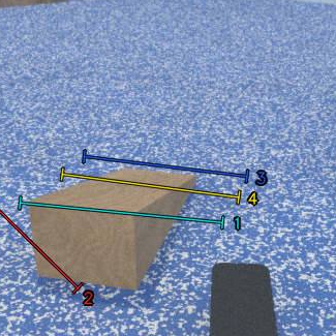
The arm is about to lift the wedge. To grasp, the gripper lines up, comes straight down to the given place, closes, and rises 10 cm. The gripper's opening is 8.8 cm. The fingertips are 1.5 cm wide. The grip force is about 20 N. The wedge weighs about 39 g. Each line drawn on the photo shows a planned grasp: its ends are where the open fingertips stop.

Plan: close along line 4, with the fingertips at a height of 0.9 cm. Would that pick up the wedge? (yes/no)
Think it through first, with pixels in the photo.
Open fingertips: (62, 174) and (238, 197)
Way in: clear.
The fingers overlap it by 0.5 cm from their tips.
Width at the pads: 3.8 cm
Once gripped, the pads press on it head-on.
Weight: about 39 g
Center of mass: (118, 213), 3.2 cm horizontally from the middle of where it's gripped
The pads can hold that.
Answer: yes
